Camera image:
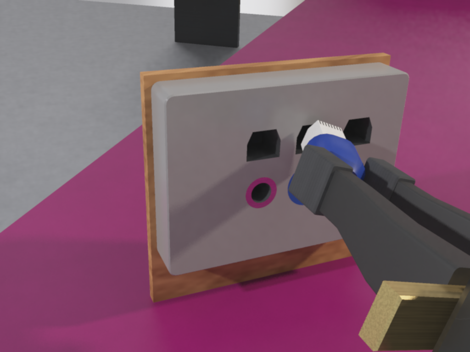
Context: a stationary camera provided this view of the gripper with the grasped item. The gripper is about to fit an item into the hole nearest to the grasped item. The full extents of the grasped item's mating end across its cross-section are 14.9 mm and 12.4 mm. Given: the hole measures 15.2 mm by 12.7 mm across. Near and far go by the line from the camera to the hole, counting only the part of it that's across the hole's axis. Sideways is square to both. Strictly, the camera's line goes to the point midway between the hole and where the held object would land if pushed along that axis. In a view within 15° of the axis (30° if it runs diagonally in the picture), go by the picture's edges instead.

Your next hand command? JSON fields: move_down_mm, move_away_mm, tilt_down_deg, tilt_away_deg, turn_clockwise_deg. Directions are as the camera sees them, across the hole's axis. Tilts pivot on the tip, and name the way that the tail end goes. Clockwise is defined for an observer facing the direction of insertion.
{"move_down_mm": 3.1, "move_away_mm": -0.7, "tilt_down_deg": -15, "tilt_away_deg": 18, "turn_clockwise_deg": -18}
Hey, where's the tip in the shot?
(323, 136)
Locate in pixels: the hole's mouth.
(312, 138)
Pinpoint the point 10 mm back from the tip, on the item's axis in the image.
(326, 146)
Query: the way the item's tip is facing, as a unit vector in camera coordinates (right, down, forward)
[-0.01, -0.46, 0.89]
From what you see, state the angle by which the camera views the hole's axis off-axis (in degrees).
38
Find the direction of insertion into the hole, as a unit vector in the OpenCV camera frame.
[-0.39, -0.41, 0.82]
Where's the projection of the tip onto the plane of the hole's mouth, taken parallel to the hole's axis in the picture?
(317, 133)
